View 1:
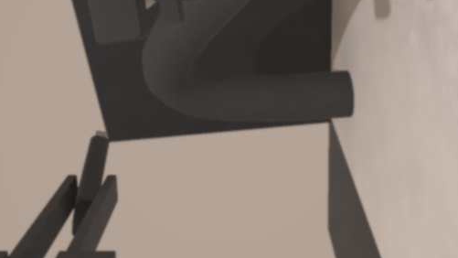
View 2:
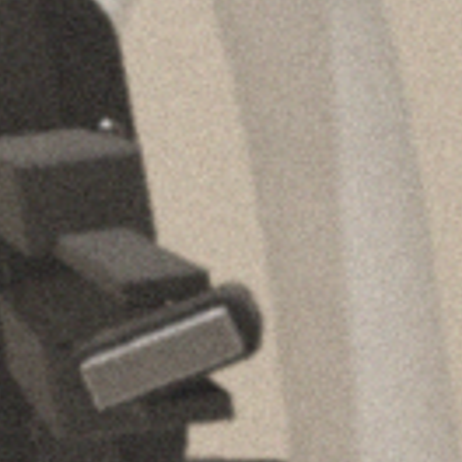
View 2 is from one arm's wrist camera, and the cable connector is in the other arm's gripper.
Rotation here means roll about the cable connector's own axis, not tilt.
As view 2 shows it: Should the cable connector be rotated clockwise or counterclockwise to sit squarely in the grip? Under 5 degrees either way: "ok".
clockwise

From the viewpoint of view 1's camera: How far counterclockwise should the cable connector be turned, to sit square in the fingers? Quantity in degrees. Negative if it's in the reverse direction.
16
